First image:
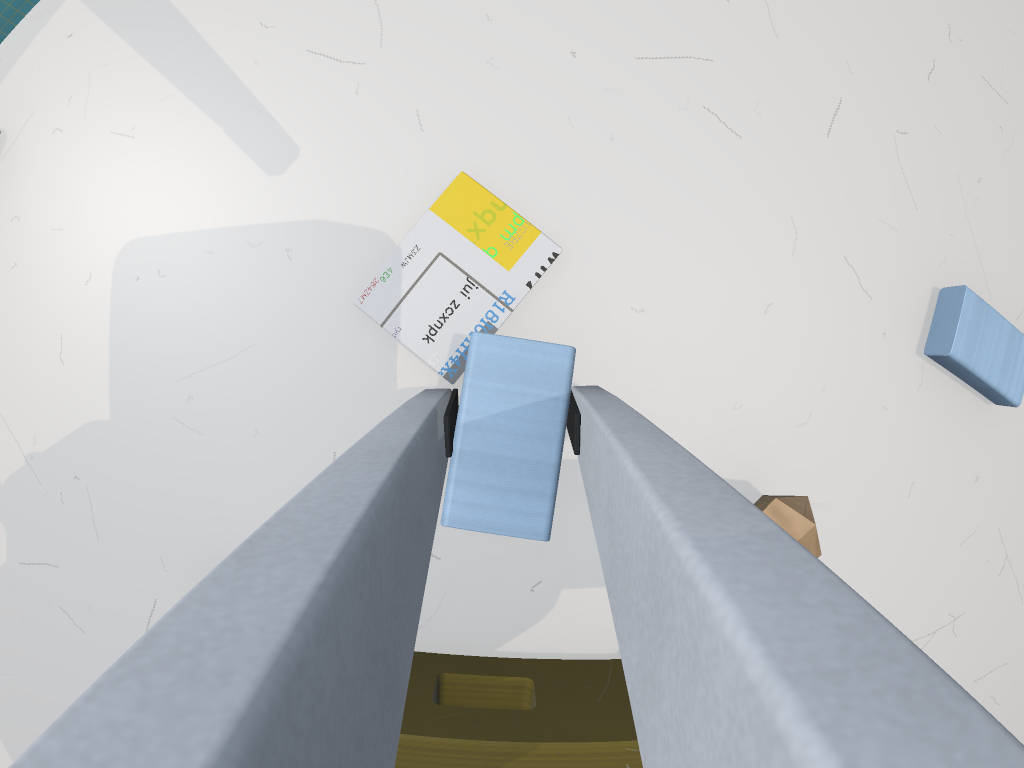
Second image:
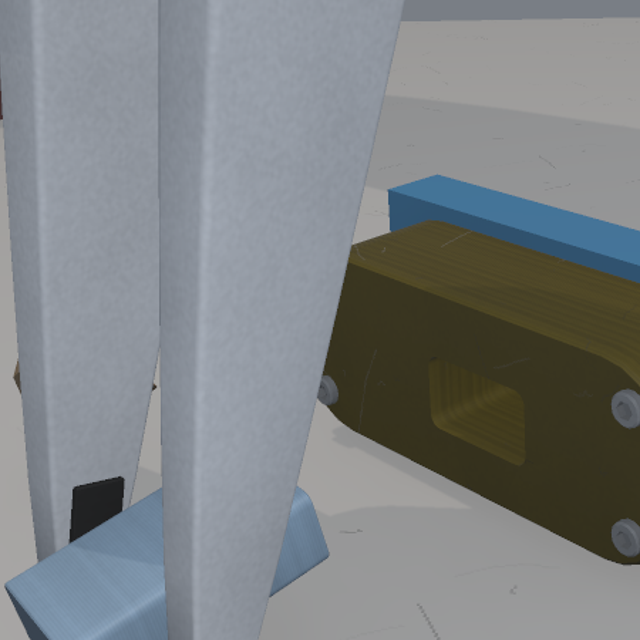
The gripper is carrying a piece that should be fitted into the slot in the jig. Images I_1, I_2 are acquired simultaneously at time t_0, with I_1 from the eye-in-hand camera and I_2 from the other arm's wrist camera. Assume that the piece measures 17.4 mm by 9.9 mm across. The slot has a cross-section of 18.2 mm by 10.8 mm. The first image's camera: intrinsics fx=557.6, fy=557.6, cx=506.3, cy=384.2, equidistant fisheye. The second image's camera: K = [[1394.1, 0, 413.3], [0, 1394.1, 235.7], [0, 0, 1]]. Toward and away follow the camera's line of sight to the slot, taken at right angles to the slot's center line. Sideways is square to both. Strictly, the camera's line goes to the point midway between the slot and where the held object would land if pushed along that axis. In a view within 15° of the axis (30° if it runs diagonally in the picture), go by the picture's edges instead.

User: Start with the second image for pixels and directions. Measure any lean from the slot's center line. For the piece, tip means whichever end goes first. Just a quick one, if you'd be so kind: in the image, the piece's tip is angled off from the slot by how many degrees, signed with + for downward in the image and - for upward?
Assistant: -8°

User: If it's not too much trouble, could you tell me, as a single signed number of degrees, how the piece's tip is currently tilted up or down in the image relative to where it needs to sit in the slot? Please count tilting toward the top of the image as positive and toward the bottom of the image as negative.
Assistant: +8°

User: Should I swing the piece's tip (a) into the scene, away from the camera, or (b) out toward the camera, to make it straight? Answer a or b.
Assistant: a

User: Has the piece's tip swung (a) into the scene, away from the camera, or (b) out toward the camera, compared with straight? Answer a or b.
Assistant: b

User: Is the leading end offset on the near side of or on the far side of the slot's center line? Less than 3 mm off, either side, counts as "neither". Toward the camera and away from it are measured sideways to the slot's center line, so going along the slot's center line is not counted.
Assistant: neither

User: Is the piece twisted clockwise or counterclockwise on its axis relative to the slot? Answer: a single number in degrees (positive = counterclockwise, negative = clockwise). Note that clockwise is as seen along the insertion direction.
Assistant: -1
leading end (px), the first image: (494, 531)
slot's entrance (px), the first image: (484, 691)
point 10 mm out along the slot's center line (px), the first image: (487, 645)
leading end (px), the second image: (282, 497)
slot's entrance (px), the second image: (475, 410)
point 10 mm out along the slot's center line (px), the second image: (419, 435)
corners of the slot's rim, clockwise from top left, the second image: (427, 353), (523, 394), (525, 469), (431, 424)
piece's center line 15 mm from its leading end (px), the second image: (174, 567)
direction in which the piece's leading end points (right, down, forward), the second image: [0.78, -0.44, 0.45]
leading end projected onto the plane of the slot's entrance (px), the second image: (474, 410)
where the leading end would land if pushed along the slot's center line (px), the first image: (485, 691)
